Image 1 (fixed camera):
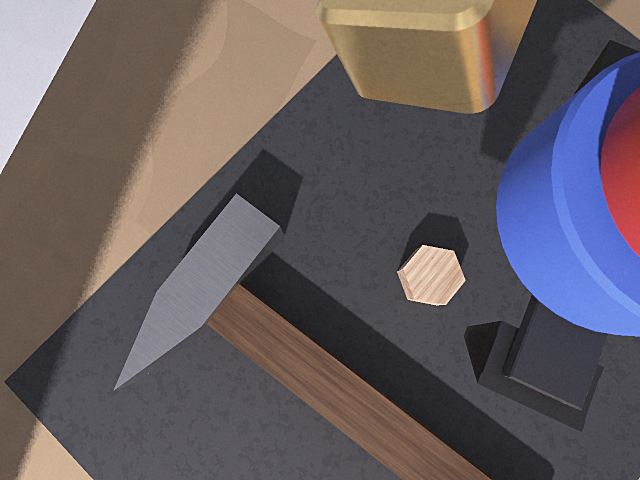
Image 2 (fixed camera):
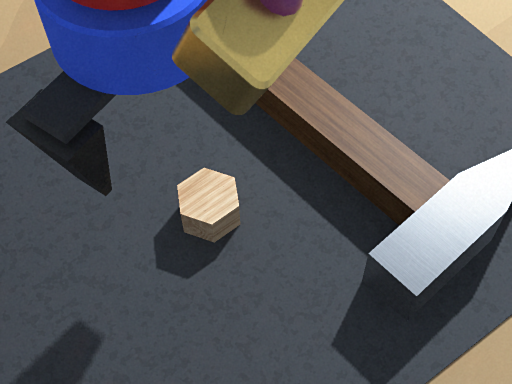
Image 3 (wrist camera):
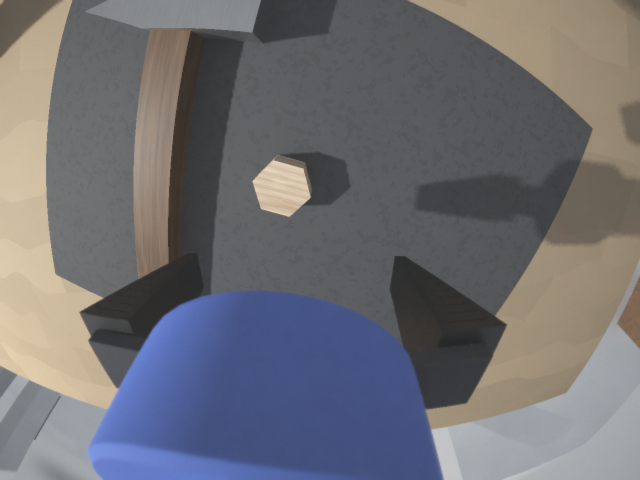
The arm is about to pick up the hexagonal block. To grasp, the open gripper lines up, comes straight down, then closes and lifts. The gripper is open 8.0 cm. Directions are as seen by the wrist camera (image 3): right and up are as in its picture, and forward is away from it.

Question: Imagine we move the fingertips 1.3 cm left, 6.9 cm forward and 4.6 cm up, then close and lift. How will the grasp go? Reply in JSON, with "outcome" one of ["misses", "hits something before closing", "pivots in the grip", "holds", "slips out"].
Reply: {"outcome": "holds"}
